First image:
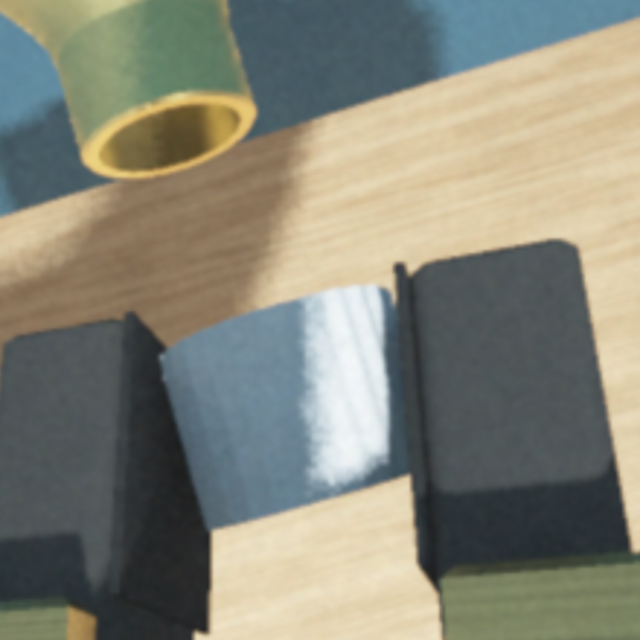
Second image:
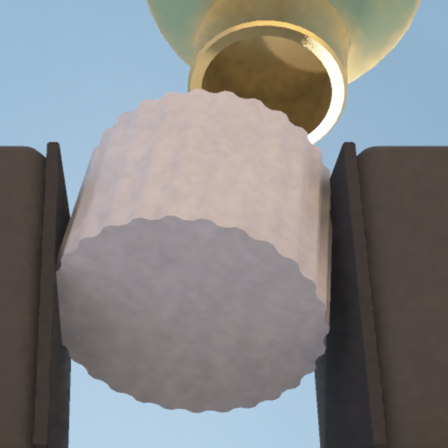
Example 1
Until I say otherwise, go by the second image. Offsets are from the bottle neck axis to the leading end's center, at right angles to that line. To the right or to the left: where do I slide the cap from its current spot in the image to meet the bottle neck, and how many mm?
To the right, 4.1 mm
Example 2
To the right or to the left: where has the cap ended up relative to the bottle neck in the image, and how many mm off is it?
To the left, 4.1 mm
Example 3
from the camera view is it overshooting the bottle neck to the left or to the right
to the left
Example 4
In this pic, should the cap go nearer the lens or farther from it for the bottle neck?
Farther
